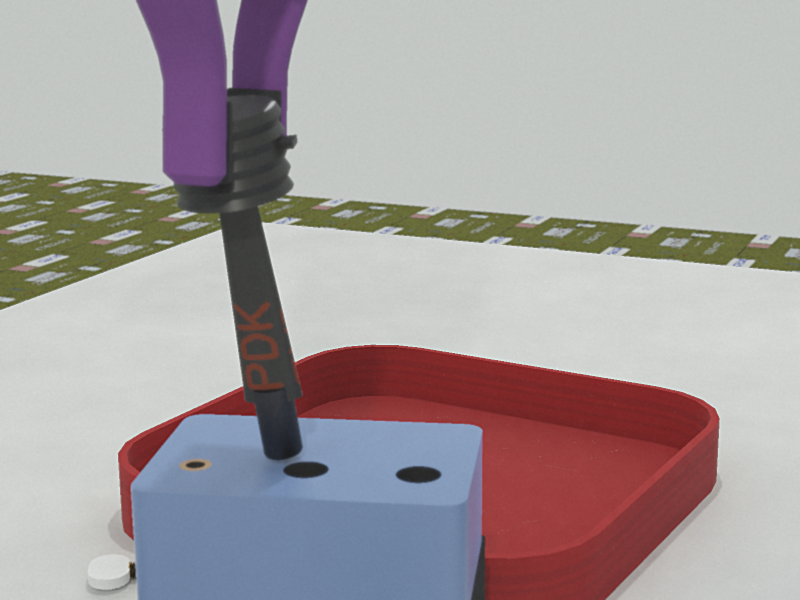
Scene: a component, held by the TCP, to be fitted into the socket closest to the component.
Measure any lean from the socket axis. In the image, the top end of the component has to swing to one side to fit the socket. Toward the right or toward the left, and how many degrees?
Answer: Toward the right, 7.9°

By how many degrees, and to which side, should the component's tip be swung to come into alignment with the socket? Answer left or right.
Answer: 7.9 degrees, left

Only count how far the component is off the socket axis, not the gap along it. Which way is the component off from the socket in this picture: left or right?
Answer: left

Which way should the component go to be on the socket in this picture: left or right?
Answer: right

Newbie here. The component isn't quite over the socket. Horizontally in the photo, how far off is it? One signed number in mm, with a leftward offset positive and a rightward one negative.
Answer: +4.4 mm

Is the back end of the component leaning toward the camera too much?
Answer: Yes

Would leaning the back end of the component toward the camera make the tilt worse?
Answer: Yes

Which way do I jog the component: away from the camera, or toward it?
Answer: toward
